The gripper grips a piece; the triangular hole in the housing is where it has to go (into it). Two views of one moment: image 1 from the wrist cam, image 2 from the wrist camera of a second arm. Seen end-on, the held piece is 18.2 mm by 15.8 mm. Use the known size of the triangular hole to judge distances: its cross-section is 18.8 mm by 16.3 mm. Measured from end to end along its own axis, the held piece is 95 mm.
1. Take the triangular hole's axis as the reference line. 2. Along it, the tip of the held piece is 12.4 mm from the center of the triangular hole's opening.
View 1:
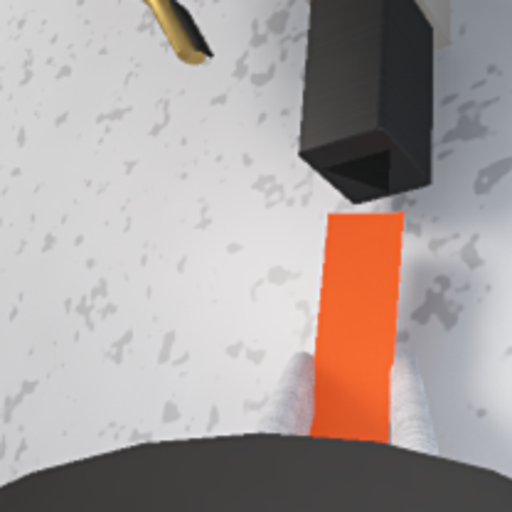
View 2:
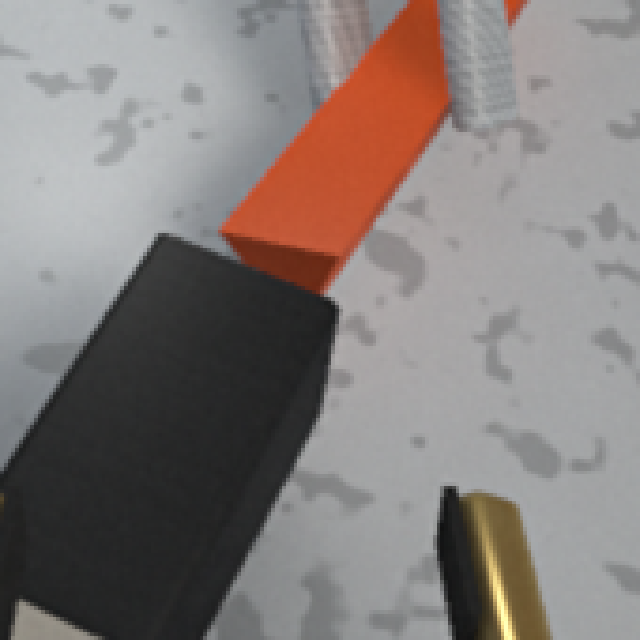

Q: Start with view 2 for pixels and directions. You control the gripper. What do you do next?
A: Swing the piece's tail end 5 degrees left and 2 degrees to the near side, pivoting on its leading end. Roll it 18 degrees counterclockwise, as seen from its tail end. Shift the piece 1.0 mm left and 2.9 mm to the near side. Then guide it straight in.
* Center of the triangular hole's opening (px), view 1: (366, 170)
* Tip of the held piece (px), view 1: (370, 222)
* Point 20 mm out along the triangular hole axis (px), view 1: (363, 245)
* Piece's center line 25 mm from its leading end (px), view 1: (362, 322)
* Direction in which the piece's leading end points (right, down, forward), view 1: [0.07, -0.97, 0.25]
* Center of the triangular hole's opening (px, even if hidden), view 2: (243, 329)
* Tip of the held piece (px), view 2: (284, 274)
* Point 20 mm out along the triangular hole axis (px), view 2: (307, 218)
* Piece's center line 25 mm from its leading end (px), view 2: (366, 163)
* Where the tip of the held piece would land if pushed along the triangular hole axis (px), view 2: (244, 343)
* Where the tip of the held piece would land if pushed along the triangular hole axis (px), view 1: (372, 177)
